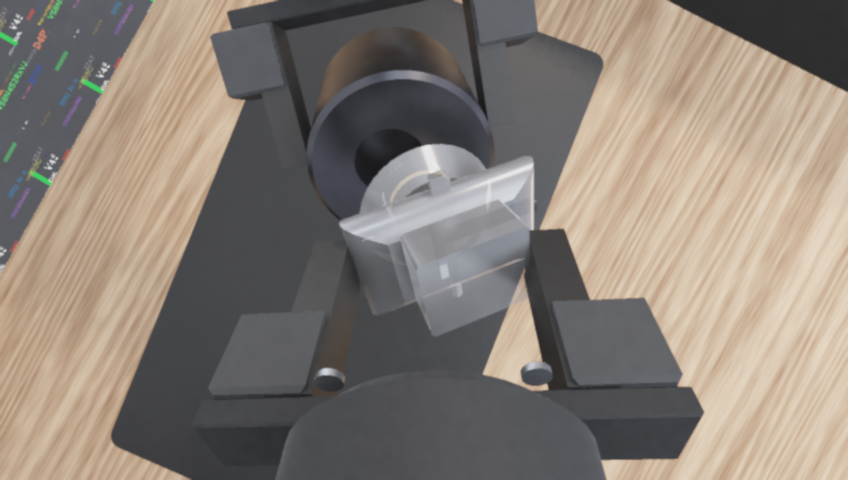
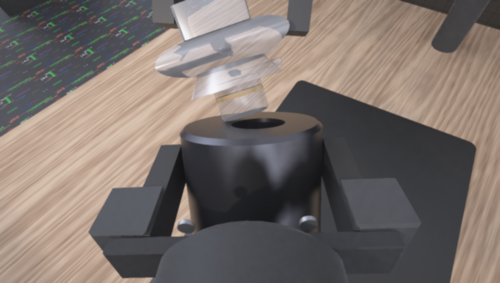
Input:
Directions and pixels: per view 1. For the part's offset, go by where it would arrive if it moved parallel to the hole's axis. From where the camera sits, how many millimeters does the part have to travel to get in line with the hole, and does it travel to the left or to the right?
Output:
7 mm, to the left

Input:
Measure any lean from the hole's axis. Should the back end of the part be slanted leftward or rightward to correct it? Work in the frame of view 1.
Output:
It should be slanted leftward.

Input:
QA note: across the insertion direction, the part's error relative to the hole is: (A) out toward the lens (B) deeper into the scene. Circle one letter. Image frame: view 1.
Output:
B

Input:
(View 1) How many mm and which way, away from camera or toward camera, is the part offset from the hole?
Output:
10 mm away from the camera.

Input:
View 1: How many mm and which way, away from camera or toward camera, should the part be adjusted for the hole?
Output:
10 mm toward the camera.
